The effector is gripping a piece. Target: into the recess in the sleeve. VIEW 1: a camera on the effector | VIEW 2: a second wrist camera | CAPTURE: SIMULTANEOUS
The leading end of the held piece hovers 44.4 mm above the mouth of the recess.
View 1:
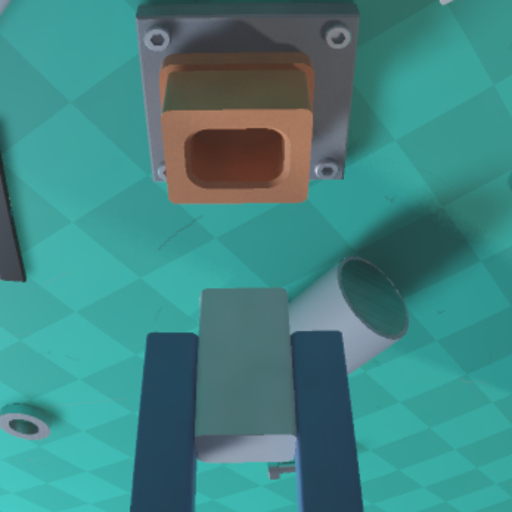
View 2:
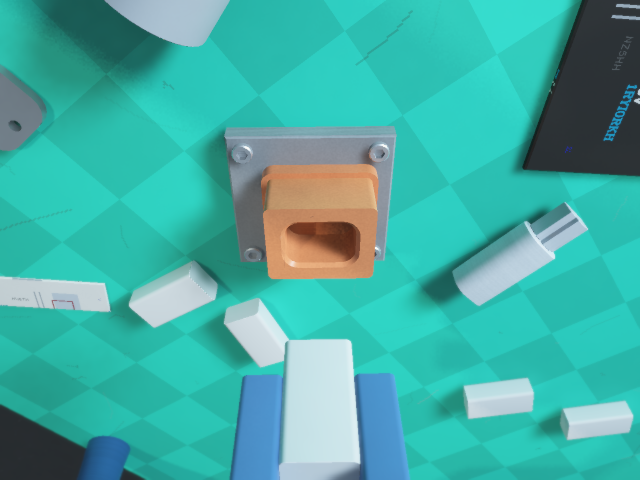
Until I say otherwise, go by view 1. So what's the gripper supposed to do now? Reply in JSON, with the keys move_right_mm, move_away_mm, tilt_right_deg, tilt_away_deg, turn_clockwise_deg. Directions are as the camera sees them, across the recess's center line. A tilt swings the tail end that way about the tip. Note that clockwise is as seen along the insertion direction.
{"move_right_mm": -1.2, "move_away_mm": -1.0, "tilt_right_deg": 0, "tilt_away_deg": 0, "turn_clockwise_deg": 0}
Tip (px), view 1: (244, 304)
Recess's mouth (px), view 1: (237, 159)
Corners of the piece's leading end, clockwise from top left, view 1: (200, 287), (287, 286), (285, 319), (202, 320)
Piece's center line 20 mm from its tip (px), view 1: (245, 390)
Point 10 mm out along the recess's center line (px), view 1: (237, 186)
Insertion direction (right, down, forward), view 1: [-0.01, -0.62, 0.78]
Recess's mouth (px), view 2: (320, 245)
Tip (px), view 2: (318, 352)
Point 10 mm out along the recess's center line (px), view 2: (321, 266)
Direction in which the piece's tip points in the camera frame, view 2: [-0.01, -0.62, 0.78]
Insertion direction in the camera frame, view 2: [-0.01, -0.62, 0.78]
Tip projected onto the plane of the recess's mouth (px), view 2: (316, 243)
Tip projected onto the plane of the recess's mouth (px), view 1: (242, 162)

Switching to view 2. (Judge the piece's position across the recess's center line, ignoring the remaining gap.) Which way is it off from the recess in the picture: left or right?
Left
